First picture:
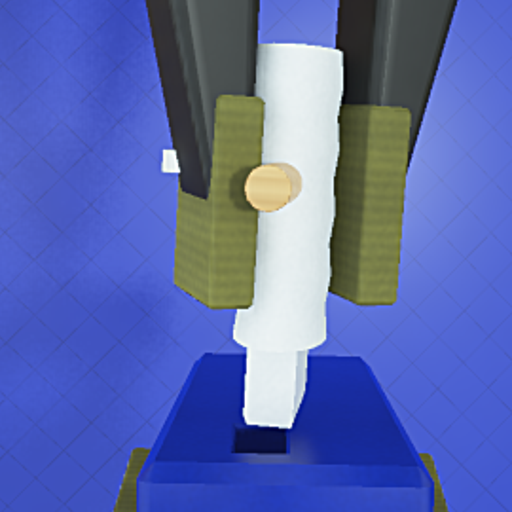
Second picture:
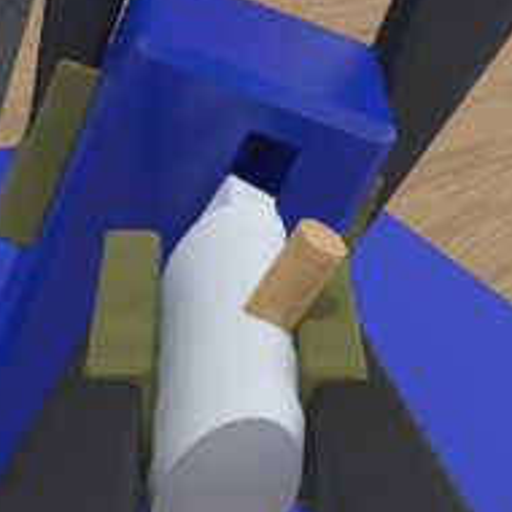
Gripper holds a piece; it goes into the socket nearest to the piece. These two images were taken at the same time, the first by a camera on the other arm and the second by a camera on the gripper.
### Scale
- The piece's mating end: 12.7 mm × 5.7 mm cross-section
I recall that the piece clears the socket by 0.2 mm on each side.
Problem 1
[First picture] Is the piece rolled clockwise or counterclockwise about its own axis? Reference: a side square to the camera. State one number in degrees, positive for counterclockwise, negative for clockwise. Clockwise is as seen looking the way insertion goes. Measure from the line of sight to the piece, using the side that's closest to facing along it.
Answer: -7
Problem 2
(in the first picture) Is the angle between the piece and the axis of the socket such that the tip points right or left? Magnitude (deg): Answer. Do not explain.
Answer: 2° left
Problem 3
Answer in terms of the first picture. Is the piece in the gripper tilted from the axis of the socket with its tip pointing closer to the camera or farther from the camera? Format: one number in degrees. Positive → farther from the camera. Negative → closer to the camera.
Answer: 5
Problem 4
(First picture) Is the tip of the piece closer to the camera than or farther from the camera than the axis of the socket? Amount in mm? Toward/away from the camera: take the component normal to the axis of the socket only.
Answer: 4.3 mm farther
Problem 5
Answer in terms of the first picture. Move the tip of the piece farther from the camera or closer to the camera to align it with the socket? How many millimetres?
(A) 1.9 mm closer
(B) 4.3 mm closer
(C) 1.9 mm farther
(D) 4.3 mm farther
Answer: B
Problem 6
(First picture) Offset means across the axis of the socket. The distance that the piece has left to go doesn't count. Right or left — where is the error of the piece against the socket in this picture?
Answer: Right
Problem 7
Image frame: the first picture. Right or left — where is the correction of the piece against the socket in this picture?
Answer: Left
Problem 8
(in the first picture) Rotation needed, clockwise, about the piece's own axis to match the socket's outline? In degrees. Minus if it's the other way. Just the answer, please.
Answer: -8
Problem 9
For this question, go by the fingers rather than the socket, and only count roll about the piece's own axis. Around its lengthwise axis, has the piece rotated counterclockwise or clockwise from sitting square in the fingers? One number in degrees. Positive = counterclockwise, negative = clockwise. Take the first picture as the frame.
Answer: -30
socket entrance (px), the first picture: (259, 437)
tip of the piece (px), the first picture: (275, 411)
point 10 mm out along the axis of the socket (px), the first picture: (262, 353)
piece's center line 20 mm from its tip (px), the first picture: (285, 249)
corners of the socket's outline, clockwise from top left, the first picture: (236, 424), (285, 425), (286, 453), (231, 452)
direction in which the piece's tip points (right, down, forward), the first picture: [-0.06, 0.99, 0.12]
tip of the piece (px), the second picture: (222, 225)
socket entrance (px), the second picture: (251, 189)
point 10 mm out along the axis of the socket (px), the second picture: (253, 242)
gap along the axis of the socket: 2.2 mm
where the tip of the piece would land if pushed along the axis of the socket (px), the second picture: (222, 214)
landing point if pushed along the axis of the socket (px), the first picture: (274, 429)
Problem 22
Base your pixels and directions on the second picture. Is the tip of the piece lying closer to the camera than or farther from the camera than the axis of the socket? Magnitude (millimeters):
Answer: 3.2 mm farther
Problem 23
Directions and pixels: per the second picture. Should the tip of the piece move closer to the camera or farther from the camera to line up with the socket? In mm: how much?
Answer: 3.2 mm closer
